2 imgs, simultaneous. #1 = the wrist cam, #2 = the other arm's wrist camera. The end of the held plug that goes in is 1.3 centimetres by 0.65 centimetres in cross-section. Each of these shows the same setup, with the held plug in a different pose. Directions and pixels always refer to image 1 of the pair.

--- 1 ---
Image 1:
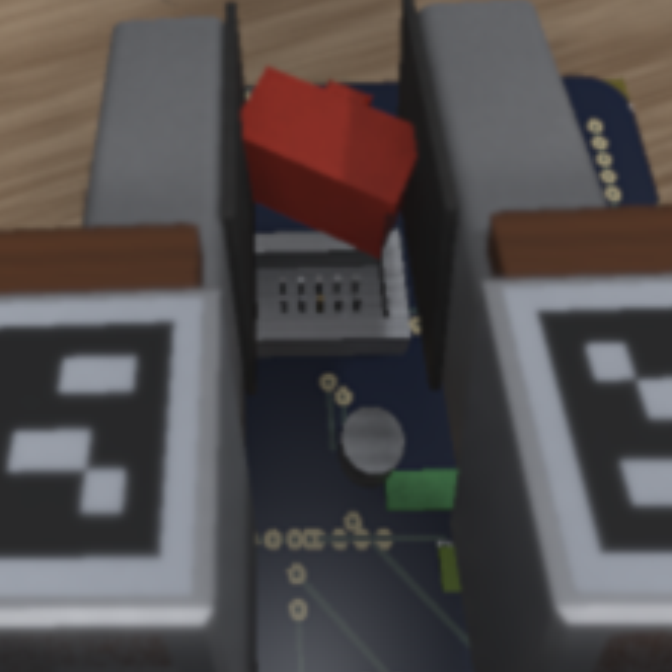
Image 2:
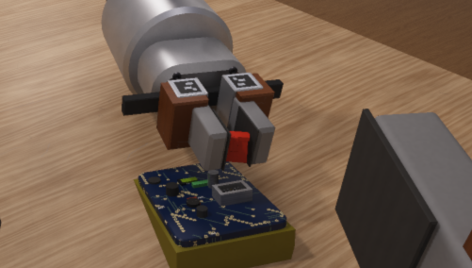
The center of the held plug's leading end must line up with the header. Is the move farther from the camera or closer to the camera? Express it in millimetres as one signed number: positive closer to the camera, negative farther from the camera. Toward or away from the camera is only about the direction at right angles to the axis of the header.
2
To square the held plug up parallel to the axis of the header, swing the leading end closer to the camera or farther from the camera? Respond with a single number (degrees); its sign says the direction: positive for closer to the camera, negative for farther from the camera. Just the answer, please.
0
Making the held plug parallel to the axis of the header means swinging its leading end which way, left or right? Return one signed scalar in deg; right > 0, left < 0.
-2
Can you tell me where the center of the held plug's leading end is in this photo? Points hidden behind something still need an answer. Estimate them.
x=327, y=199
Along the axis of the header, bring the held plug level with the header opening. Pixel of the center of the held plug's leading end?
x=322, y=262
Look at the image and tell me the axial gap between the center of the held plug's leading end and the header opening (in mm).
17

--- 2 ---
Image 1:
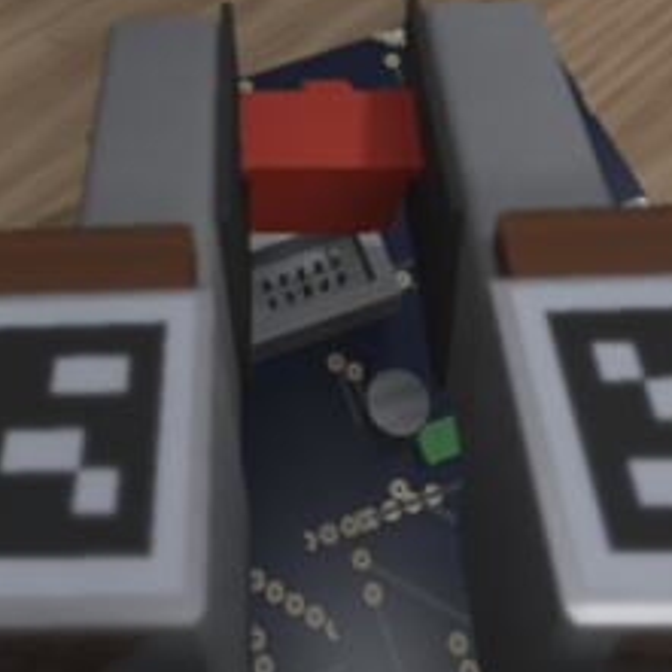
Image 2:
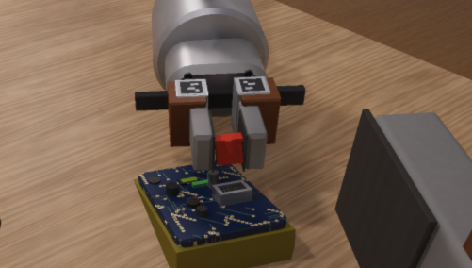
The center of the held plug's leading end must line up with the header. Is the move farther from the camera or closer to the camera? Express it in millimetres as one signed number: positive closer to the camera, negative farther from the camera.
1
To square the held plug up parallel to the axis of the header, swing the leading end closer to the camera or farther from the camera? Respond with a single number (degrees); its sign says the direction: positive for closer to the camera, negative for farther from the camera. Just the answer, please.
-2
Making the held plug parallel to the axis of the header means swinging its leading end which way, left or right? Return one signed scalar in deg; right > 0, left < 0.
5
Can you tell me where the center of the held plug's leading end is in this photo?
x=316, y=201
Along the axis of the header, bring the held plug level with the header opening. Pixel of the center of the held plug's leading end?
x=318, y=258
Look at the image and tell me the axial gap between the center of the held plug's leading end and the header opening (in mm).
16

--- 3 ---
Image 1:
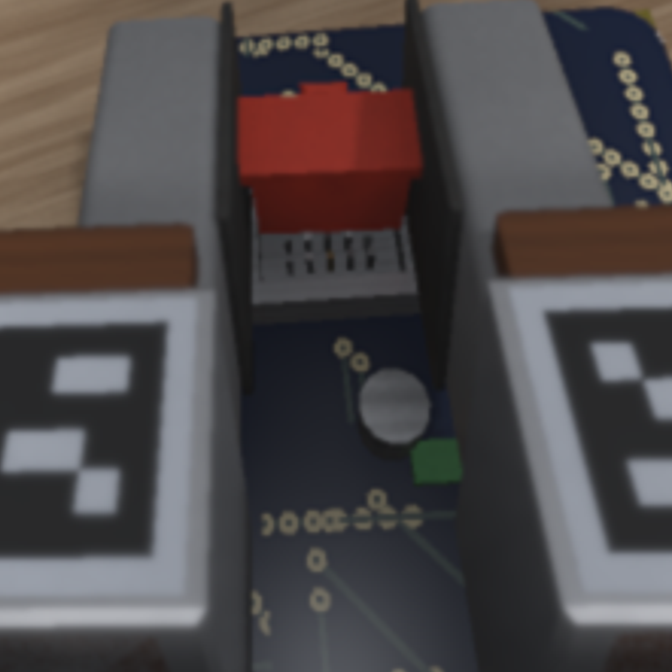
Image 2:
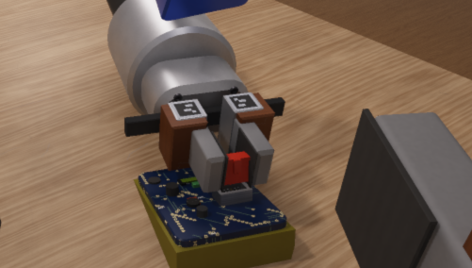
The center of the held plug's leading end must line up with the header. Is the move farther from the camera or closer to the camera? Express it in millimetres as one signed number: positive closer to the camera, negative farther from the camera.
2
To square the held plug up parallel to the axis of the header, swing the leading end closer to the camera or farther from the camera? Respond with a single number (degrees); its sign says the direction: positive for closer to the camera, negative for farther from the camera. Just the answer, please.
0
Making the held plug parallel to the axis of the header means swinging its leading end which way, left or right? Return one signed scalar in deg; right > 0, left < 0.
0
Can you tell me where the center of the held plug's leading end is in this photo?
x=327, y=199
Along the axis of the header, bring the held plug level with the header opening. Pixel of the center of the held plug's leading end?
x=327, y=218
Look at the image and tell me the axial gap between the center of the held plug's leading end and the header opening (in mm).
5

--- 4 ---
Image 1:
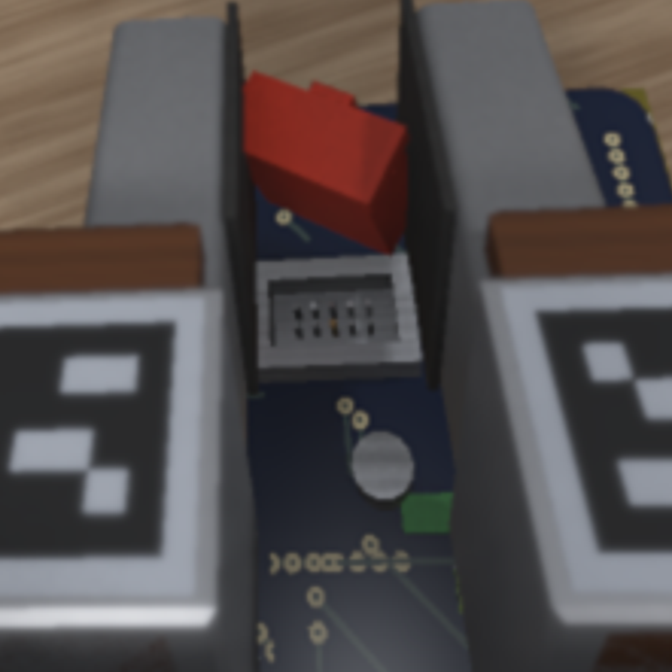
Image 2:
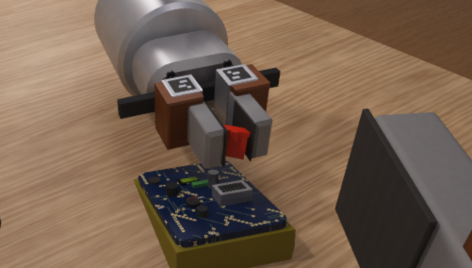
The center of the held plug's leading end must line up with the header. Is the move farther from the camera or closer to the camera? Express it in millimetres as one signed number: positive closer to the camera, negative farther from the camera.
4
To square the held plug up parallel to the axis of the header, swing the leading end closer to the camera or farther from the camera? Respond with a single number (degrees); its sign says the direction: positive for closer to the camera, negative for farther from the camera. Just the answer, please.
-1
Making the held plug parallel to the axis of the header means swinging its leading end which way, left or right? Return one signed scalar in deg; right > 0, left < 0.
-9
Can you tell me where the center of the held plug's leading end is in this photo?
x=343, y=198
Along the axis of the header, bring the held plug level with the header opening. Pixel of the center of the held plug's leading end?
x=353, y=271
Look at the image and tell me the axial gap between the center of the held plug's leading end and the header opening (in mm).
21

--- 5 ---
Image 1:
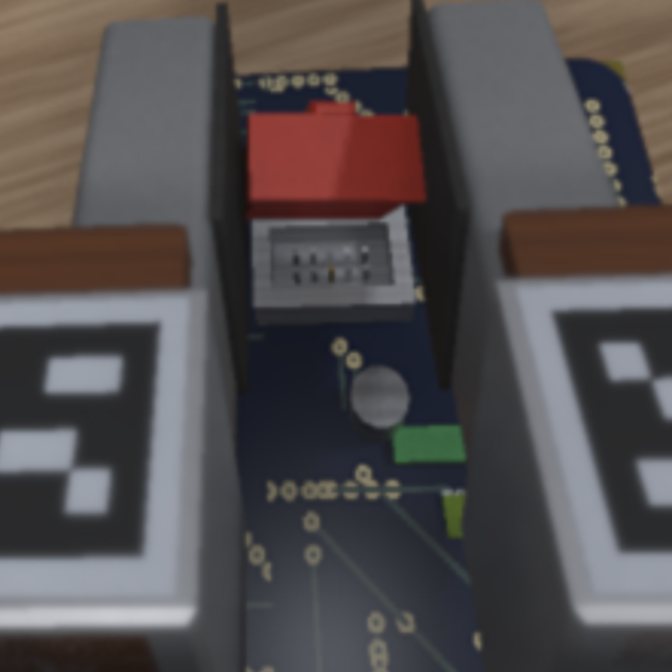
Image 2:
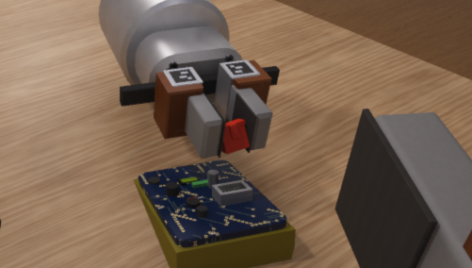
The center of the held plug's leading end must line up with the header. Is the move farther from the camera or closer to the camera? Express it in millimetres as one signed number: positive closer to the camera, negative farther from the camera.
-1
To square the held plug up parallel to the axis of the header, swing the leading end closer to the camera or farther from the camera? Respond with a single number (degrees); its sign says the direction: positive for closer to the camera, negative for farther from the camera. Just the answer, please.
13
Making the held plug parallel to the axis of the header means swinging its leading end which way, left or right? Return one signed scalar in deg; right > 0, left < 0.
10
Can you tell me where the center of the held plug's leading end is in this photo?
x=309, y=185
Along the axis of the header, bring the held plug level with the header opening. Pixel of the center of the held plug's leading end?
x=312, y=260
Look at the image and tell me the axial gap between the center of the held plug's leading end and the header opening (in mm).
21
